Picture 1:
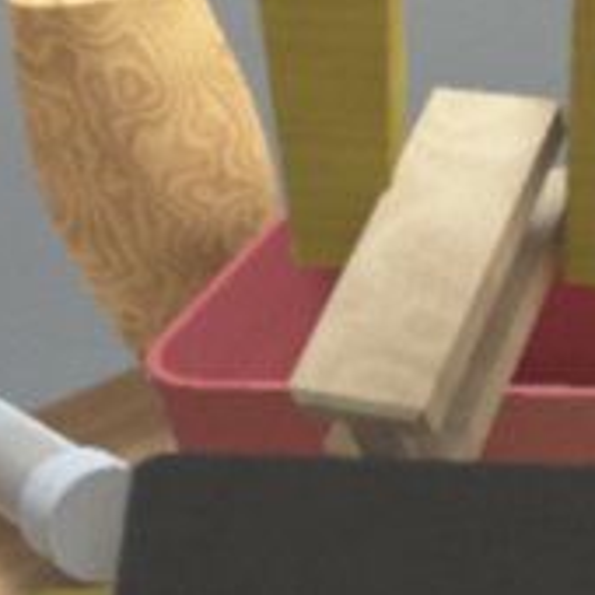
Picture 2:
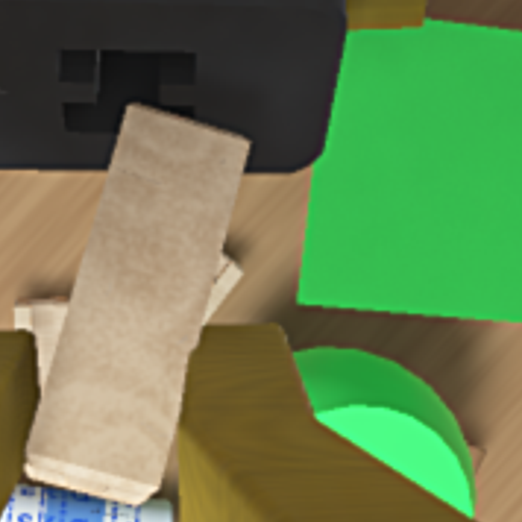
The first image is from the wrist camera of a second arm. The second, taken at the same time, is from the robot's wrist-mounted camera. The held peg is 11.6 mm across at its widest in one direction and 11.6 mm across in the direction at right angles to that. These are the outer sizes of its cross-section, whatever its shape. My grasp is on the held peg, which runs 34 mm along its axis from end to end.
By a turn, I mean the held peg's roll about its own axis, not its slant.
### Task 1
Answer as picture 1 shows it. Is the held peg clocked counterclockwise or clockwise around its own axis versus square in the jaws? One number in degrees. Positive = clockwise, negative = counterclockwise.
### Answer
-12

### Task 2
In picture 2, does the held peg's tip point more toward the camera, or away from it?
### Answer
away

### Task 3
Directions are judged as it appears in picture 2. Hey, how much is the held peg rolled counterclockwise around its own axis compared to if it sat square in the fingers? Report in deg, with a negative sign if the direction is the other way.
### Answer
-12

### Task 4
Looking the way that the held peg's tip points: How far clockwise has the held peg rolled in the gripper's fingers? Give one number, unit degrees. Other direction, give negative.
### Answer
12
